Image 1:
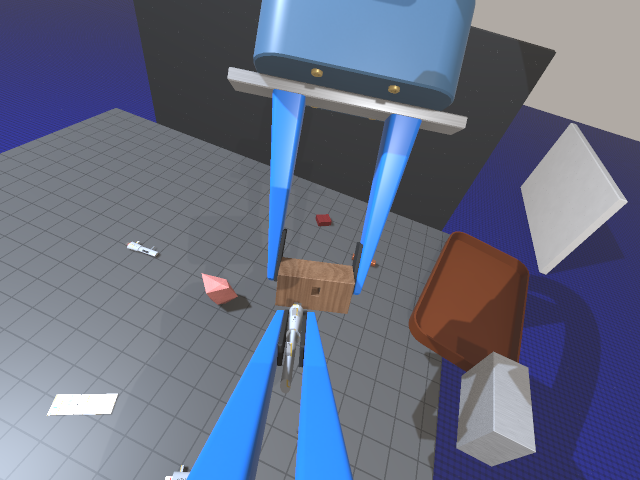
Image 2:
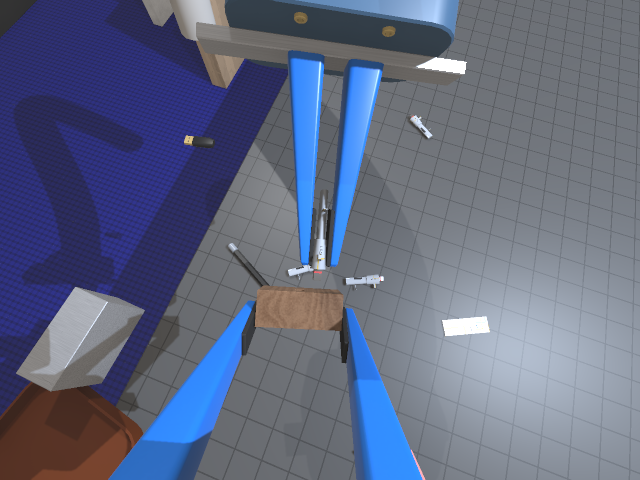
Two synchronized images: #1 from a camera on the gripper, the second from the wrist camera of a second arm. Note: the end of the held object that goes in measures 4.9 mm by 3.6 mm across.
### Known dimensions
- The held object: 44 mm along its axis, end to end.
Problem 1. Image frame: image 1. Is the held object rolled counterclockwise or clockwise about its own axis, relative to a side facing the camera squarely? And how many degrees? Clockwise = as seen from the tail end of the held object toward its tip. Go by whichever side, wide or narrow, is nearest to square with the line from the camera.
Unclear from this view: probably between 1° clockwise and 29° counterclockwise. I'd look again from closer, or from another side.

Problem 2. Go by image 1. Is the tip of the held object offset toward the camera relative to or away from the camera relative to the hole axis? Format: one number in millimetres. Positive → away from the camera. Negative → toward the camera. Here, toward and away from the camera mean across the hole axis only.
6.4

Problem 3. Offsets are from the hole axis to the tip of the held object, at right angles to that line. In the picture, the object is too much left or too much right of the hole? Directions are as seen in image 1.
Too much left

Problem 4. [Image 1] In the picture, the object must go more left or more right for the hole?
More right

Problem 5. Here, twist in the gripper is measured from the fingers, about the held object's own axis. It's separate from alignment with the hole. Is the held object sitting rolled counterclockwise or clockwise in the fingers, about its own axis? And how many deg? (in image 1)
Can't tell exactly from this view: somewhere between 5° clockwise and 24° counterclockwise. A closer look or another angle would help.

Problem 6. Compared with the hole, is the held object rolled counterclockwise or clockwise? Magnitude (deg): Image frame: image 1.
Hard to tell from this view: probably between 19° clockwise and 11° counterclockwise. A closer look or another angle would help.

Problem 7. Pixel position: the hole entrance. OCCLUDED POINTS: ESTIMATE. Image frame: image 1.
(315, 291)

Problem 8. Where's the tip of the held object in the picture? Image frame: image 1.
(297, 306)

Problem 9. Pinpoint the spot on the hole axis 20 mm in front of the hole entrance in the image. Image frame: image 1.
(314, 319)

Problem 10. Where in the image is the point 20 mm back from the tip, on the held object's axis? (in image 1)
(292, 336)

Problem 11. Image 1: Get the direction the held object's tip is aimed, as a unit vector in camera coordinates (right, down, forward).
[0.04, -0.48, 0.87]

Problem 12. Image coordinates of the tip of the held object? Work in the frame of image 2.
(316, 280)

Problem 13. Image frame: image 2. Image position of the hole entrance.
(299, 290)

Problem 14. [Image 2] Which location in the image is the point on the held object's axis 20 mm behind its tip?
(320, 239)

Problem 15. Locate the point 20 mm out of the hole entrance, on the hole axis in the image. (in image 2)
(302, 247)

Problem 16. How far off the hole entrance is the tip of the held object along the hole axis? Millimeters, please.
4.5 mm

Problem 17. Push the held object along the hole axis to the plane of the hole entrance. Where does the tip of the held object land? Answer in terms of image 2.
(316, 289)

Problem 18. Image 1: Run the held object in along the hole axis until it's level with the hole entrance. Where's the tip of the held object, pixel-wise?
(298, 300)

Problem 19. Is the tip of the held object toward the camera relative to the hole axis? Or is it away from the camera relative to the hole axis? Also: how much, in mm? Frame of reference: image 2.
7.1 mm away

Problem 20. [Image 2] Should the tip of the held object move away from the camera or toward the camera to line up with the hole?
toward
